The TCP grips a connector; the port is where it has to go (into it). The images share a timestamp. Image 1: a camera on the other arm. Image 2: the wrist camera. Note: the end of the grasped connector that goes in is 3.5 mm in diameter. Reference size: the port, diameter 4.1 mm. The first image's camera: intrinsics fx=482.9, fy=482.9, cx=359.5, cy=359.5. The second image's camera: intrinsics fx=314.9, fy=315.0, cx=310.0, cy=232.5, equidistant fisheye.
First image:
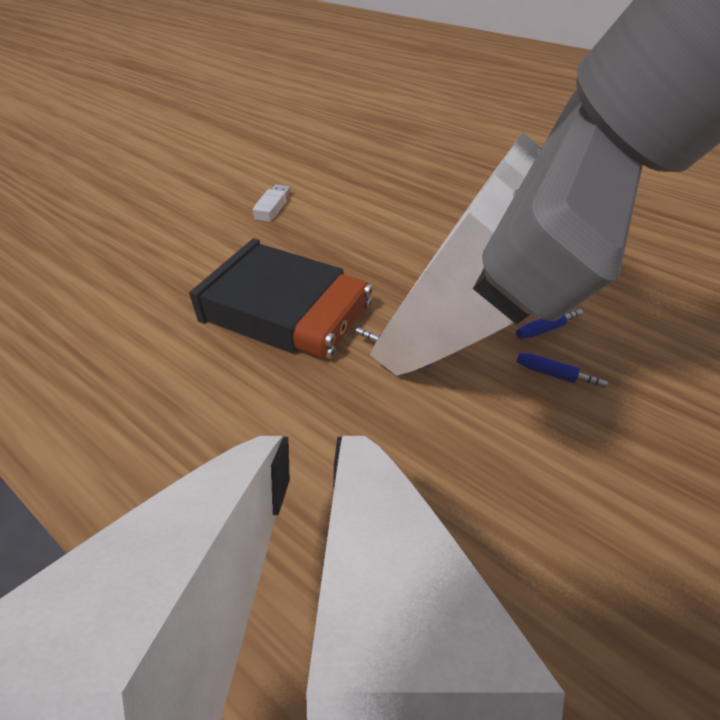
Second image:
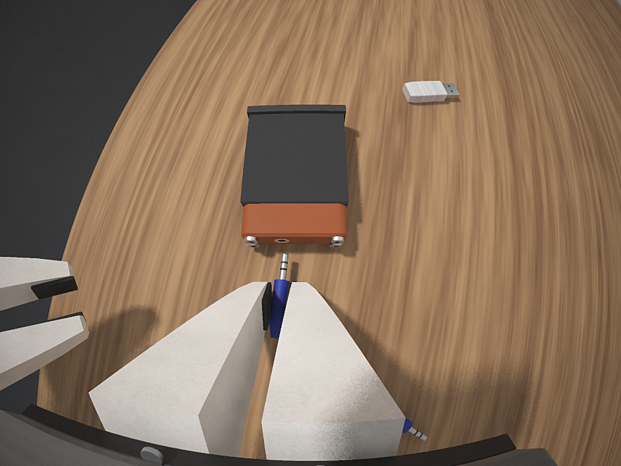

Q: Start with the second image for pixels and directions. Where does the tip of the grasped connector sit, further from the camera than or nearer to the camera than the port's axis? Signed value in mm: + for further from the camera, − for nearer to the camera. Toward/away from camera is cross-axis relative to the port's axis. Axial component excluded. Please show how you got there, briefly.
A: The second image: tip at (285, 253), port at (281, 240)
The first image: tip at (356, 330), port at (343, 327)
Let g be the gap along the axis, d the offset away from the second image's camera, and s the offset to the right in the second image
s ≈ 1.9 mm
In the second image it looks 6.7 mm out along the axis: 0.96 g + 0.26 d = 6.7
In the first image it looks -0.9 mm across the axis (down is positive): 0.75 d - 0.66 s = -0.9
Solving: g = 6.9 mm, d = 0.5 mm
Answer: 0.5

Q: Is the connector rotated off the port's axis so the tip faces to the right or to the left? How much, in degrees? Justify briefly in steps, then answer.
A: Tip at (285, 253)
30 mm back along its center line: (278, 312)
If it were straight, that would be at (284, 312)
The difference has a component of 5.8 px to the left
At about 2.01 px/mm, that's 5.8 / 2.01 = 2.9 mm
Its tail end leans asin(2.9 / 30) = 6° that way, so its tip points to the right
Answer: 6° right
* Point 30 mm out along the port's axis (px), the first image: (396, 345)
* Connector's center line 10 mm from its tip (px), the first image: (373, 337)
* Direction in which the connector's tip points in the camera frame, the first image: [-0.85, -0.39, 0.36]
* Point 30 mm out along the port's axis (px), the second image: (280, 298)
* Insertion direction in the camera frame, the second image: [0.00, -0.96, 0.29]
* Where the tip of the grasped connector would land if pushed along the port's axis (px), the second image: (285, 241)
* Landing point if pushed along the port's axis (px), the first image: (345, 326)
